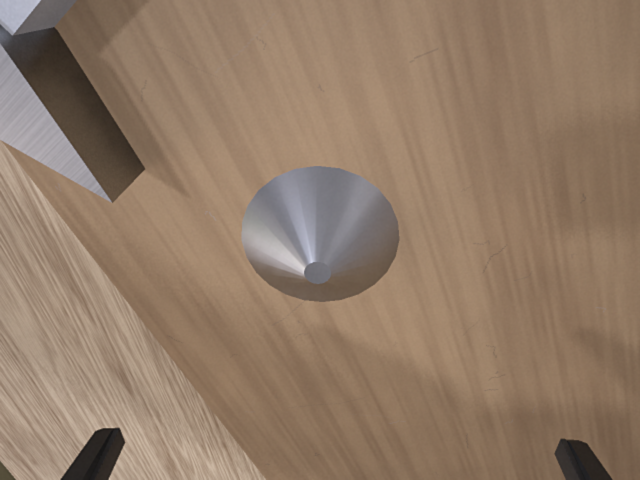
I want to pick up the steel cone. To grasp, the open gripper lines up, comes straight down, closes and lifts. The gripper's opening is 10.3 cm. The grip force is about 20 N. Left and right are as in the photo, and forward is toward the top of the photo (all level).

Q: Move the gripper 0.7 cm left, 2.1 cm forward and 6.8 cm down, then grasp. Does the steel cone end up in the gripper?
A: No.
